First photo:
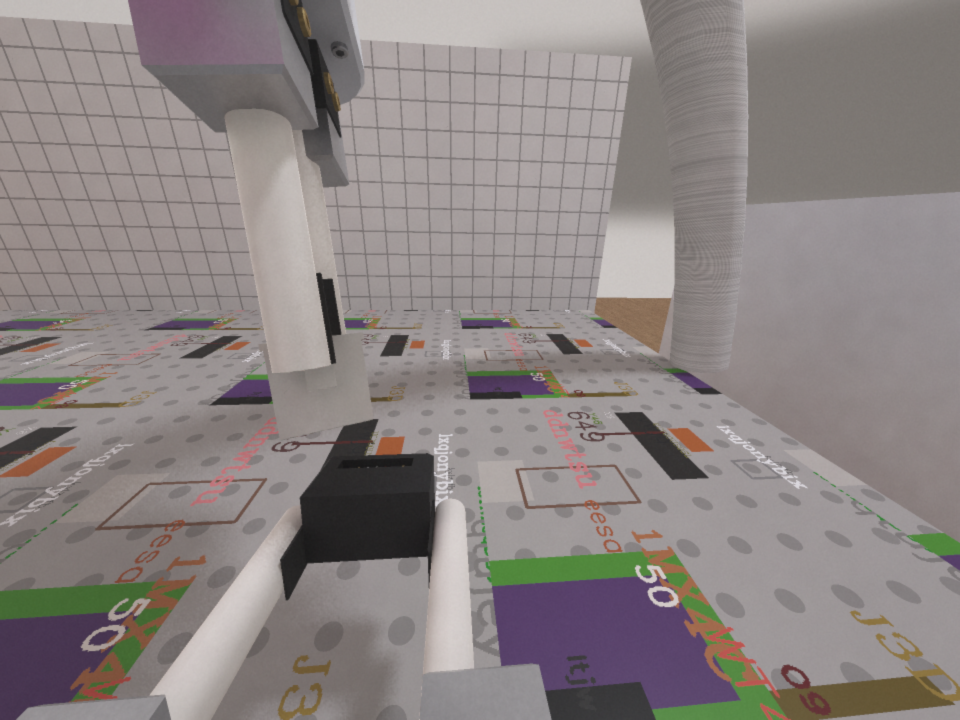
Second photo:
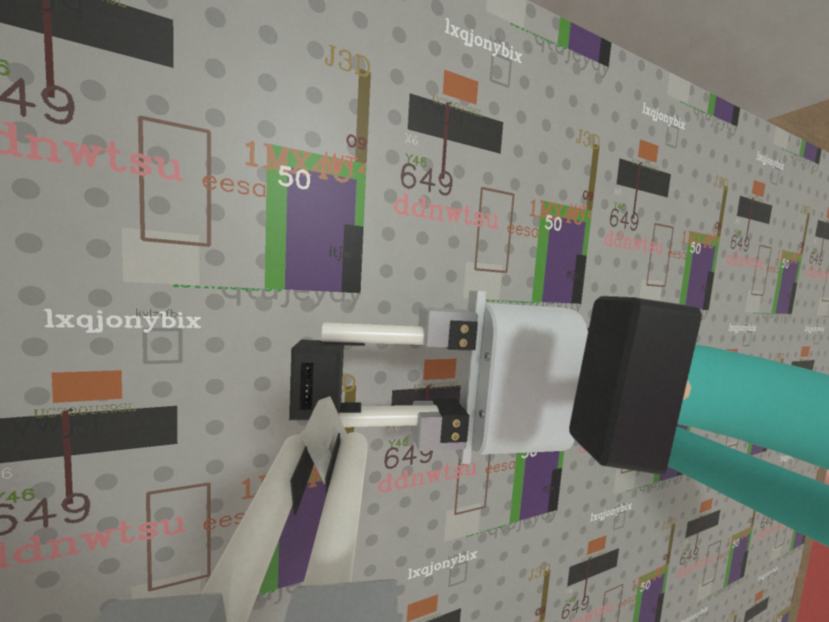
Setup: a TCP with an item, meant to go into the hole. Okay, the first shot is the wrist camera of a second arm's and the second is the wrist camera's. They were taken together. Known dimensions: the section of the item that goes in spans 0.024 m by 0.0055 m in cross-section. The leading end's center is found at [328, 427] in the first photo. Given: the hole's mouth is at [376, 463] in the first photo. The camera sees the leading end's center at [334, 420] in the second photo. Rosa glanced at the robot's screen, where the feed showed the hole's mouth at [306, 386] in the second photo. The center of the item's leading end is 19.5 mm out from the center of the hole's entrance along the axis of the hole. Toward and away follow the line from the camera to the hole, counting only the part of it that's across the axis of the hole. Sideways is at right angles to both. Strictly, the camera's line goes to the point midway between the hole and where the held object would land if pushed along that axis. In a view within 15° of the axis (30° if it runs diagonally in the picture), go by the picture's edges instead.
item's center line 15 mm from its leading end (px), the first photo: [320, 375]
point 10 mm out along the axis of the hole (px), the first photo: [374, 435]
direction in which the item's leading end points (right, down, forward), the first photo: [0.12, 0.99, 0.11]
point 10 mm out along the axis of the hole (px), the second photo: [302, 393]
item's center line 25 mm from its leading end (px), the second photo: [322, 459]
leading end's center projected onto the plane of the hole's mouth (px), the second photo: [339, 403]
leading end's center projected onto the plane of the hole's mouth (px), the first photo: [334, 490]

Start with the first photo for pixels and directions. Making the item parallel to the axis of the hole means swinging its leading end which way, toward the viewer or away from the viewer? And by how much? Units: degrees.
away, 6 deg

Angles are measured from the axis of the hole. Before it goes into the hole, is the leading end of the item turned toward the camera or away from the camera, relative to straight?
toward

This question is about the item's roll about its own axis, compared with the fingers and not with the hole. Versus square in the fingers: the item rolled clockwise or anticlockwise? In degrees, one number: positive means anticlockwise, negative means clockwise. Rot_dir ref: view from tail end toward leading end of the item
19

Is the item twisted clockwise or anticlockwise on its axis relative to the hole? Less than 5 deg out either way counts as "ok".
anticlockwise

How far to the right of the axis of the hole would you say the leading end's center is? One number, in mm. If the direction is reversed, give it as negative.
-13.1

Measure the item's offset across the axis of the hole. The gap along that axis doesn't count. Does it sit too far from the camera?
No.

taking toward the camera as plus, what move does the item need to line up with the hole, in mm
-13.3 mm

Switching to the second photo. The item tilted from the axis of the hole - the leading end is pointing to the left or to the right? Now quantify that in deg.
right, 2 deg

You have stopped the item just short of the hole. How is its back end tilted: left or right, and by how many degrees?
Left, 2°

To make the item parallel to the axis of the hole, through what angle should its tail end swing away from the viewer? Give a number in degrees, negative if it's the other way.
-7

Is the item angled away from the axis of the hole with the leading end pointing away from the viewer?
no
